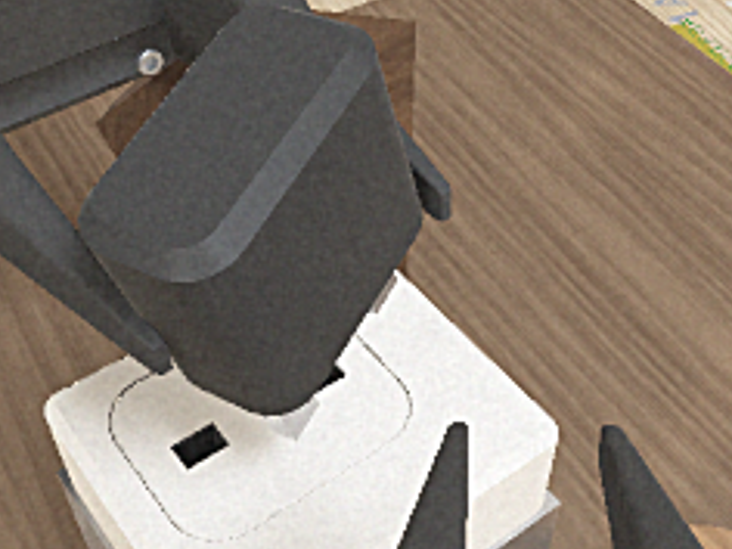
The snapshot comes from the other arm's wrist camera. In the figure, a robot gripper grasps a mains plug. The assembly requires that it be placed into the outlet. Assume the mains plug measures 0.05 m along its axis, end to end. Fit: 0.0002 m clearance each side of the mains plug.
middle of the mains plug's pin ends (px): (337, 355)
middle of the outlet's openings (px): (260, 410)
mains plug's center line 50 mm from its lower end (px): (223, 119)
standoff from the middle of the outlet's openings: 0.0176 m
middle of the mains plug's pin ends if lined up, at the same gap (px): (250, 339)
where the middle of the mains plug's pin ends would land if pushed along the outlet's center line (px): (341, 426)
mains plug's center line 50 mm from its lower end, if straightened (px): (324, 66)
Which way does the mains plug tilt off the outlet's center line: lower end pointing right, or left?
right
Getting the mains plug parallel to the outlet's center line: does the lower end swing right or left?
left
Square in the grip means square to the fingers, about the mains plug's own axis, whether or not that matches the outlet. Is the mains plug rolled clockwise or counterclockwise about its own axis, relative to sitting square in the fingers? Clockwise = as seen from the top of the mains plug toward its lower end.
counterclockwise
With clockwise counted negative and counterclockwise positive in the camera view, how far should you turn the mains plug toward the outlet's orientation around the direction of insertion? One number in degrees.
-22°
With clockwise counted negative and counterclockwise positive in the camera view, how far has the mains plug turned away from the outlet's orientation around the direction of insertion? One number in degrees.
+22°
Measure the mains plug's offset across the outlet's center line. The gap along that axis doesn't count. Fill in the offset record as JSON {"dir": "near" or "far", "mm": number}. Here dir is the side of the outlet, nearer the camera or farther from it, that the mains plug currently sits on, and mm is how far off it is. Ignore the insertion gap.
{"dir": "near", "mm": 4.6}
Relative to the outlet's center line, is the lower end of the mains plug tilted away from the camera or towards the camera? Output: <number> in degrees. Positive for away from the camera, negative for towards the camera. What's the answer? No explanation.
7
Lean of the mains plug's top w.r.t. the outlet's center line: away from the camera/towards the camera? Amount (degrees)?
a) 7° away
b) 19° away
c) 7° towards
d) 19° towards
c
